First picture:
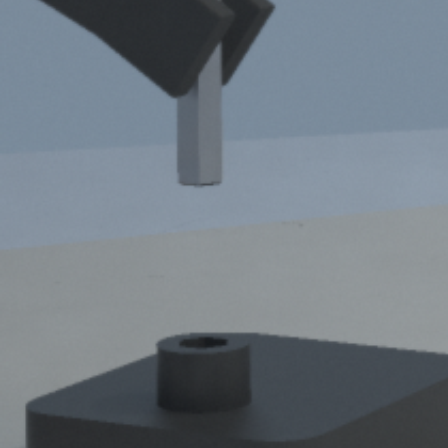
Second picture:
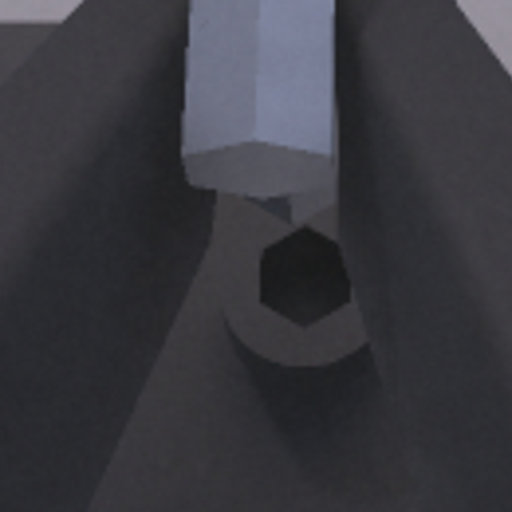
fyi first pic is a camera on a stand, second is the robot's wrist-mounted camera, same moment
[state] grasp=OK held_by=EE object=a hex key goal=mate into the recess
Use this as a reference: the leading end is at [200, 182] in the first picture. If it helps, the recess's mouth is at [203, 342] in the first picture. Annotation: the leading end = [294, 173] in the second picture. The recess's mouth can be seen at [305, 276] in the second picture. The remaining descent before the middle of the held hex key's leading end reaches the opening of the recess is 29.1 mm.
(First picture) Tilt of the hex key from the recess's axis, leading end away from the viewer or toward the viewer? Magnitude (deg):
0 degrees

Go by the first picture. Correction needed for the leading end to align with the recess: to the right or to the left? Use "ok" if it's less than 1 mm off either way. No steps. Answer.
ok
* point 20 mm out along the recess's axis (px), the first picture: [201, 232]
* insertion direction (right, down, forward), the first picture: [0.00, 0.99, 0.11]
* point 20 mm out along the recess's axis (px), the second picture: [298, 208]
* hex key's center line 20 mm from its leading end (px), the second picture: [284, 75]
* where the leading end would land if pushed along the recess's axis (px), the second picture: [304, 277]
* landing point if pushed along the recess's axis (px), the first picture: [203, 342]

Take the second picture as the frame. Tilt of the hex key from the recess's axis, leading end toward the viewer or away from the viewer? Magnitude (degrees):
0 degrees
